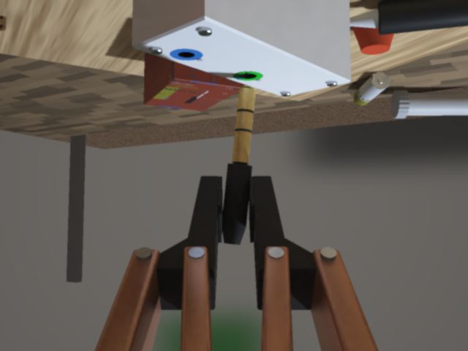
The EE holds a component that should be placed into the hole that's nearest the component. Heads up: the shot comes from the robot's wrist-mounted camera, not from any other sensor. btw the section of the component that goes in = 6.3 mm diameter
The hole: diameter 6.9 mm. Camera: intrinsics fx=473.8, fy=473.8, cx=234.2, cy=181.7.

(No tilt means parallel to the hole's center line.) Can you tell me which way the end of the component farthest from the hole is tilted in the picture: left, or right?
Left
